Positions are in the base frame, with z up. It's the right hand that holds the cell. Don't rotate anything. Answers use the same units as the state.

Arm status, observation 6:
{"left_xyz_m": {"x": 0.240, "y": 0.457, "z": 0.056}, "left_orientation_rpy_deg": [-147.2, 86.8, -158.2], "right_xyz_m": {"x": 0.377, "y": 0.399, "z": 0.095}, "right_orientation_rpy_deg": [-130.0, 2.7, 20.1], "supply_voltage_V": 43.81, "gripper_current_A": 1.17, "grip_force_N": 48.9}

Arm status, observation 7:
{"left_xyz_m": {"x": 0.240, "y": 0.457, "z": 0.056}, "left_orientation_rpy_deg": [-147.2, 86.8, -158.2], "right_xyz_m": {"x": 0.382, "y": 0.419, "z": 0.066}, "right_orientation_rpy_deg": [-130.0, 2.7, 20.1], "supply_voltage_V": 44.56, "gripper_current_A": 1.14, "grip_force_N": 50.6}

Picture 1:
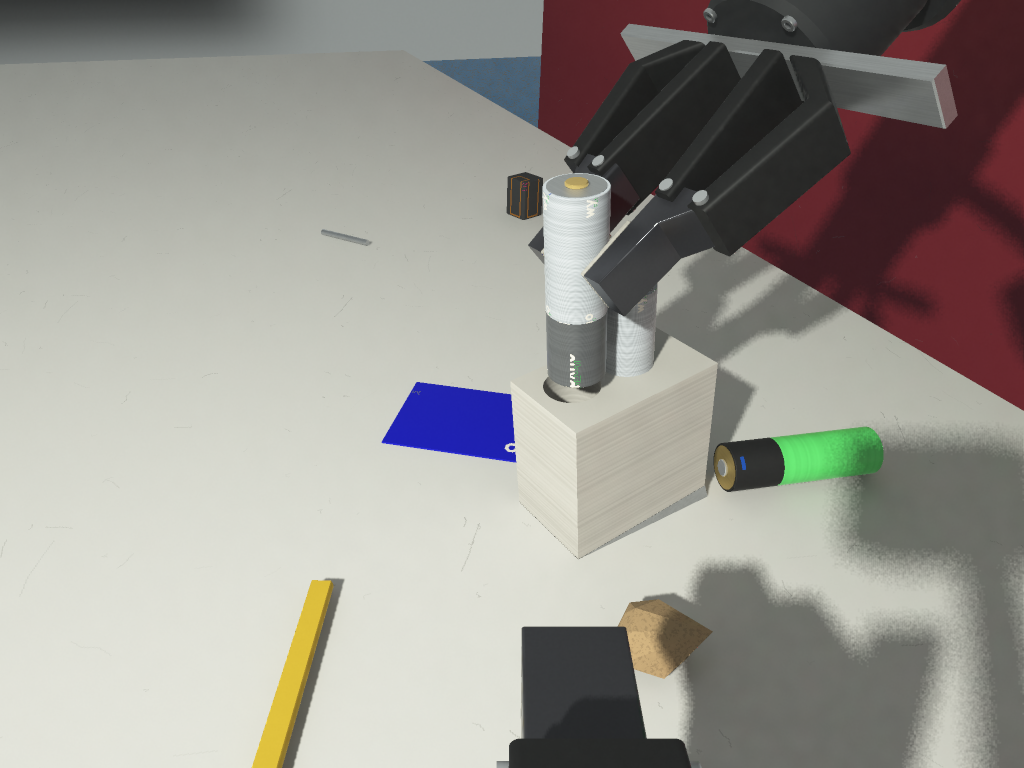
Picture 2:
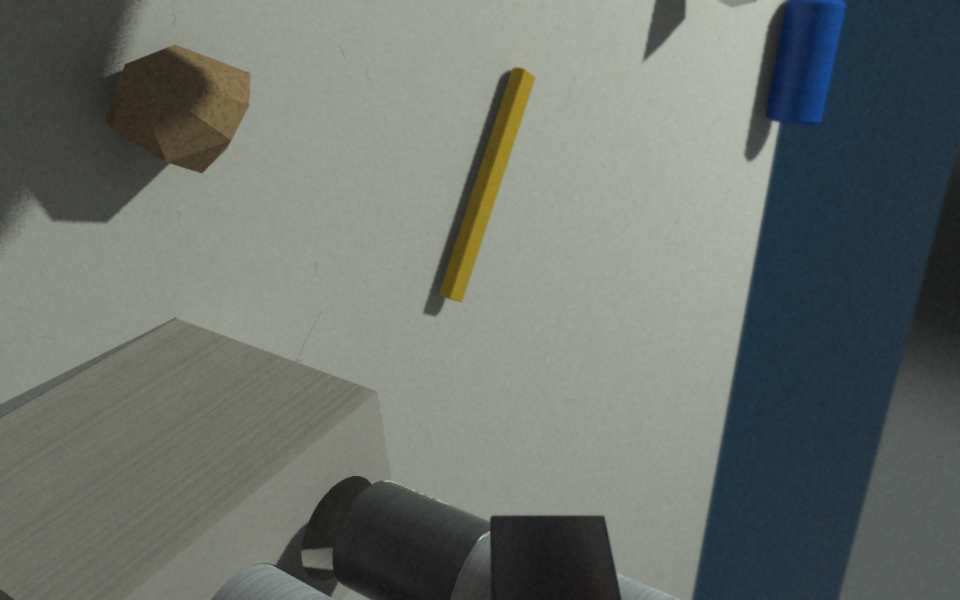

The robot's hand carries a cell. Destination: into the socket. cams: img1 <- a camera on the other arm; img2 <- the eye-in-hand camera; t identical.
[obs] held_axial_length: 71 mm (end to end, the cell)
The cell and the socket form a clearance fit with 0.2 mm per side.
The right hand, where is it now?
{"x": 0.382, "y": 0.419, "z": 0.066}
